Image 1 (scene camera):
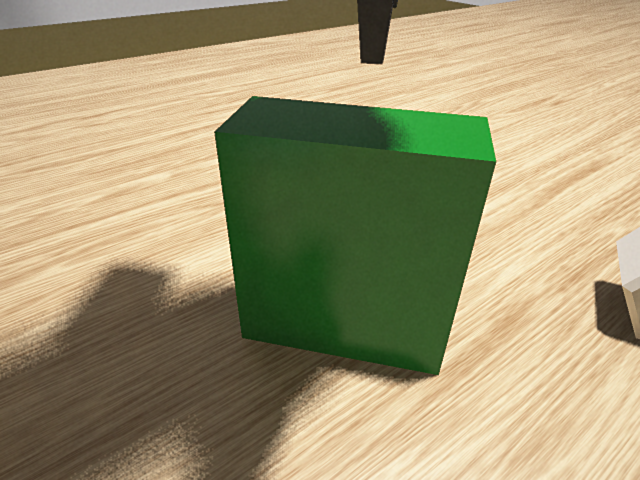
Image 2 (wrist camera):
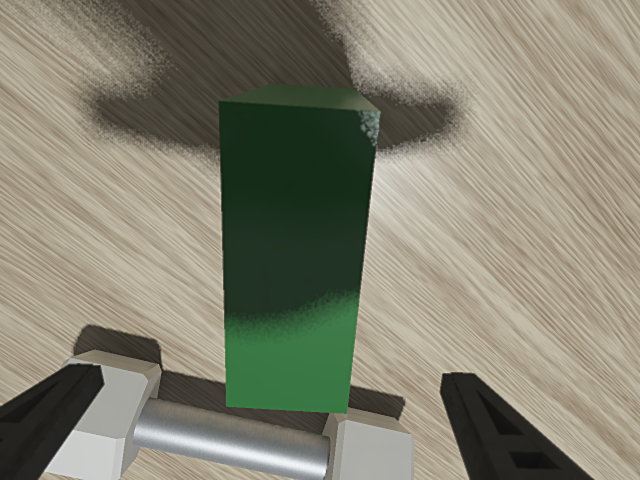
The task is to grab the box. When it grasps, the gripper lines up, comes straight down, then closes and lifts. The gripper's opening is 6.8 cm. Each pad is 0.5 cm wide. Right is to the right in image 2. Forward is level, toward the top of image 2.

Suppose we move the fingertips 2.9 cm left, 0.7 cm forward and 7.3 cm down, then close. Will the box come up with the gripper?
No
